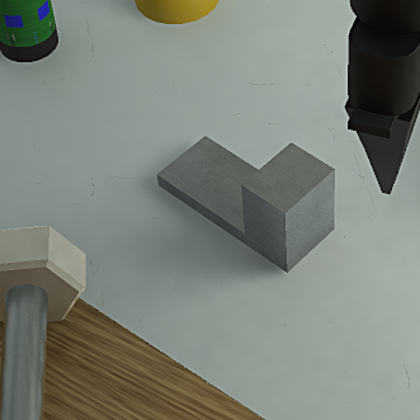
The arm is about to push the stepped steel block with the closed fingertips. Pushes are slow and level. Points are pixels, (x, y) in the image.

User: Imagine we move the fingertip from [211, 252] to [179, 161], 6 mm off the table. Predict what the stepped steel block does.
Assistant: It slides, and turns clockwise by about 15° (seen from above).
